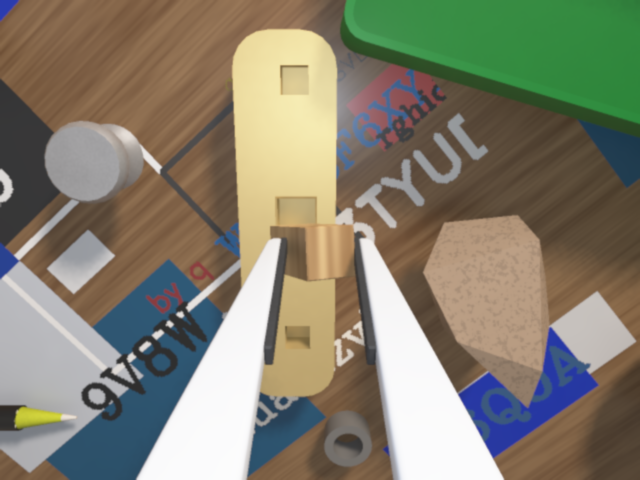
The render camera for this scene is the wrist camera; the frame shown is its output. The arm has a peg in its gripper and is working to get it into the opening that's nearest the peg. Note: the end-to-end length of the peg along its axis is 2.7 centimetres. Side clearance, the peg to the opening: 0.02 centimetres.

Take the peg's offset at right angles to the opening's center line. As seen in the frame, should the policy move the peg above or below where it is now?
Above
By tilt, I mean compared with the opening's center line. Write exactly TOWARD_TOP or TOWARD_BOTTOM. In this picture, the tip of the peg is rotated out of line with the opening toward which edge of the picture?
TOWARD_BOTTOM
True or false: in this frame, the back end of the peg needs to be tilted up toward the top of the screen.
False
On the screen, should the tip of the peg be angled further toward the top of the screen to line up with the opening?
Yes
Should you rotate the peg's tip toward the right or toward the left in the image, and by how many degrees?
Toward the right, 23.8°
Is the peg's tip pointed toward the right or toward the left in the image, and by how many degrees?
Toward the left, 23.8°
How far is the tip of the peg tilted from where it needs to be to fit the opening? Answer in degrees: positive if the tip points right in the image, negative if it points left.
-23.8°
